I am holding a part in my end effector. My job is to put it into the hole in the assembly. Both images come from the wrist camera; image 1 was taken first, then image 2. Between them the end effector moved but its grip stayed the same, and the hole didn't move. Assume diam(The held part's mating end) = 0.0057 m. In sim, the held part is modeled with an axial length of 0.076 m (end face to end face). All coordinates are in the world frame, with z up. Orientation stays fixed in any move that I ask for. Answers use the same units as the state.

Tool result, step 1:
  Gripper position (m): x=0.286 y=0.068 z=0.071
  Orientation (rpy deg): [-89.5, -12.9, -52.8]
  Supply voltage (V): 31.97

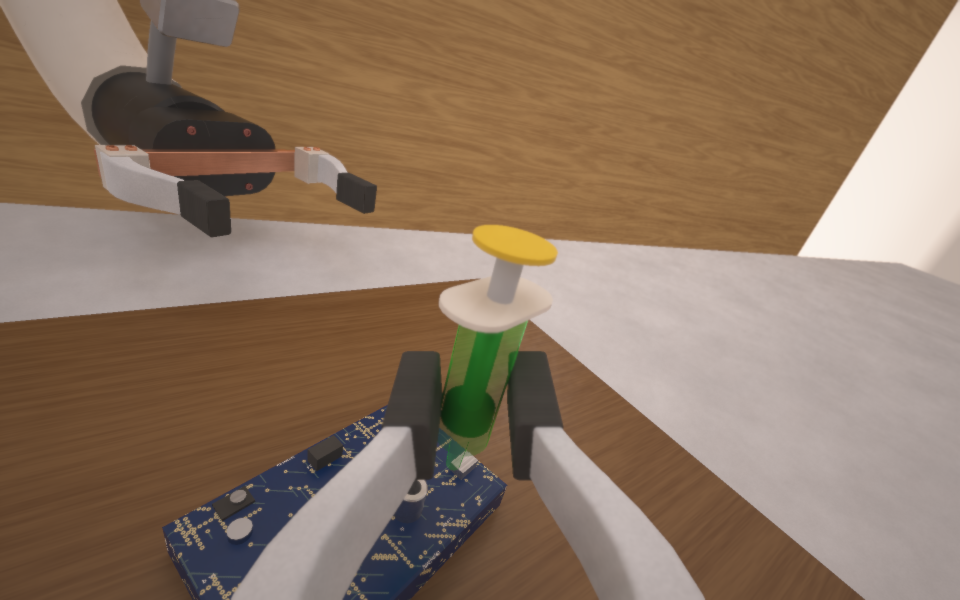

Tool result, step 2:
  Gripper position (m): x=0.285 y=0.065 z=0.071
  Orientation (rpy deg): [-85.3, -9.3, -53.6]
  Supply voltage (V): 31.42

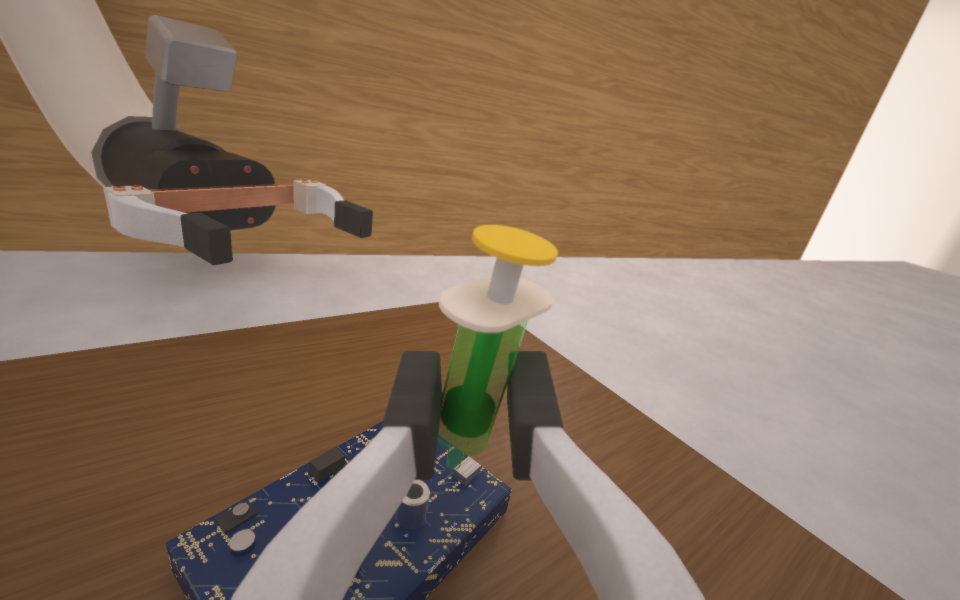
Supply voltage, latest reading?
31.42 V
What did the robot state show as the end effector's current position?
x=0.285 y=0.065 z=0.071
